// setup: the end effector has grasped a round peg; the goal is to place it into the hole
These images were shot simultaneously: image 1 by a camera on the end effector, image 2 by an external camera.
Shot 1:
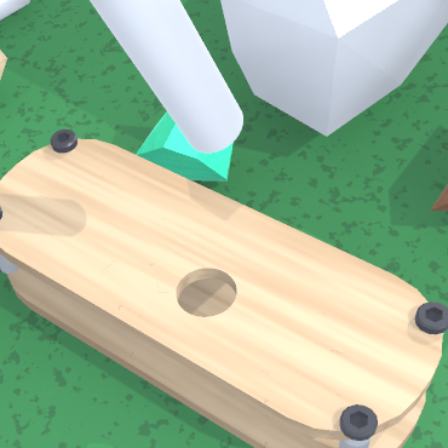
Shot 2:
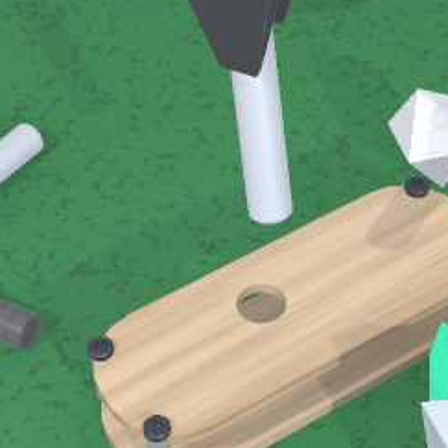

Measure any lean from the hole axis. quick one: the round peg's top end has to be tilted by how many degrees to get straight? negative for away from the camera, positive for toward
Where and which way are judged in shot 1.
-12°

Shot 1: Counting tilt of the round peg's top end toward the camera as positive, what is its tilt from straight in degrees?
12°

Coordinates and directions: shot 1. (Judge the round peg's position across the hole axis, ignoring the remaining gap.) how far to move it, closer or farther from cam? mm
closer, 4.1 mm

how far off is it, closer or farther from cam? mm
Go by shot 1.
farther, 4.1 mm

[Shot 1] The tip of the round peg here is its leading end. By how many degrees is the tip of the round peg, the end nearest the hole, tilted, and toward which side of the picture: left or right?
18° to the right

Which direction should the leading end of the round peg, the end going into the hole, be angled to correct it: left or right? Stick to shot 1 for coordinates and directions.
left

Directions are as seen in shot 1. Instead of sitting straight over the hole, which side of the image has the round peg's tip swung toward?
Right

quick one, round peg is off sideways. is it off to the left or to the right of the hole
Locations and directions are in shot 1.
to the right

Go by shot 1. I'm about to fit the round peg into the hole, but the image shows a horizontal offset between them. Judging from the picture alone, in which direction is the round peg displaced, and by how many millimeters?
Right, 4.3 mm.
